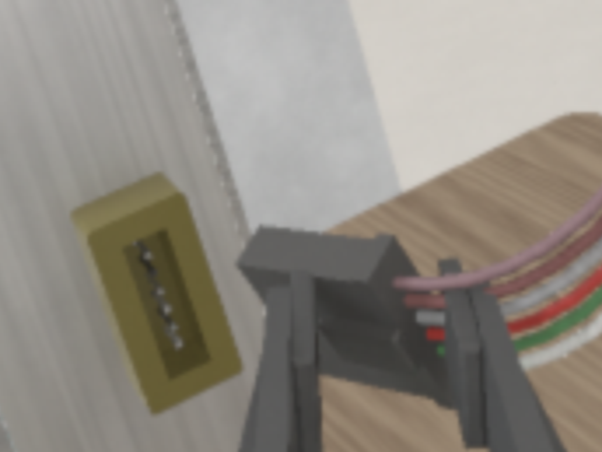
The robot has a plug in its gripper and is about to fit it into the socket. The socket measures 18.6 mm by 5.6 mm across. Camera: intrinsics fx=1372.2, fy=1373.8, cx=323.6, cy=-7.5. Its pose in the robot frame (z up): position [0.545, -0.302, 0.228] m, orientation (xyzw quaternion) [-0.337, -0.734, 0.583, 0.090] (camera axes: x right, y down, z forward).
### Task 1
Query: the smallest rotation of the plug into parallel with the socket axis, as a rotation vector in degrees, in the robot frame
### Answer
[-1, 0, -27]

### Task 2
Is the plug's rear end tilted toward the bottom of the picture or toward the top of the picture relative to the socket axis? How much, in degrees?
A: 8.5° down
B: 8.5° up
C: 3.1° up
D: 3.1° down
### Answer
B

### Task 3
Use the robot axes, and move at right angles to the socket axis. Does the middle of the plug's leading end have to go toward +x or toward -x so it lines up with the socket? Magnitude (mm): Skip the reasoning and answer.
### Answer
7.5 mm +x

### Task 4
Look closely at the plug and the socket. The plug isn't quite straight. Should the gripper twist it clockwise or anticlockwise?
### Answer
clockwise

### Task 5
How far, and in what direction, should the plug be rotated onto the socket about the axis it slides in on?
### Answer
18.7 degrees clockwise

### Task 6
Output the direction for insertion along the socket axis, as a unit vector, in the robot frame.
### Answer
[-0.23, -0.97, 0.00]

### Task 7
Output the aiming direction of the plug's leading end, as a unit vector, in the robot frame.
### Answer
[0.24, -0.97, -0.02]

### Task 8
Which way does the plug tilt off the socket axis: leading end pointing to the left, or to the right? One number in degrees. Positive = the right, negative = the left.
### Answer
-25.5

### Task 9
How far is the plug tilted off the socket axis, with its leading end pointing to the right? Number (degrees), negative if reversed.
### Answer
-25.5

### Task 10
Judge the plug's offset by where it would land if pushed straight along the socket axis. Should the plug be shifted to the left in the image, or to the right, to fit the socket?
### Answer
It should be shifted to the left.

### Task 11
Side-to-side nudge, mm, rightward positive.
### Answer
-5.2 mm

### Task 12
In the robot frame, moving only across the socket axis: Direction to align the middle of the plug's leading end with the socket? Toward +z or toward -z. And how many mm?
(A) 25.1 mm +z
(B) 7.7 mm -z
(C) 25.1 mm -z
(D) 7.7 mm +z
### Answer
B

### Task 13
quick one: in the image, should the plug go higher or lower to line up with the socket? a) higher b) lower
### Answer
b

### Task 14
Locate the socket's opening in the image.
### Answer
[167, 305]

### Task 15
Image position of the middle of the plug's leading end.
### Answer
[287, 301]

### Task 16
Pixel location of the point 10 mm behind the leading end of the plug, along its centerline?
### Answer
[362, 314]

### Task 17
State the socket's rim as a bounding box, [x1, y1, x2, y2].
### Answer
[121, 227, 211, 381]

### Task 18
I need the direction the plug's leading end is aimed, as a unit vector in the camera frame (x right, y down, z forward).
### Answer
[-0.76, 0.02, 0.65]

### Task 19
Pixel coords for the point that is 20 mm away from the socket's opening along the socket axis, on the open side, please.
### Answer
[225, 378]

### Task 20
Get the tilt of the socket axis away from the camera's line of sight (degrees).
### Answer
29.2

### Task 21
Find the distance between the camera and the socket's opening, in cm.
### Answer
16.7 cm

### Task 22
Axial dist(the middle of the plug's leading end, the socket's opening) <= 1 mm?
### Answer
No

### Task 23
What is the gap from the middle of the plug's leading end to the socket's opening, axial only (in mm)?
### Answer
24.4

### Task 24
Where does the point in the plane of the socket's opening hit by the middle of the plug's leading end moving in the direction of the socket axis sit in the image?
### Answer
[208, 222]

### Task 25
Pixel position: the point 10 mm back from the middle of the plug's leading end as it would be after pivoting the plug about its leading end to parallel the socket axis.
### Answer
[327, 340]
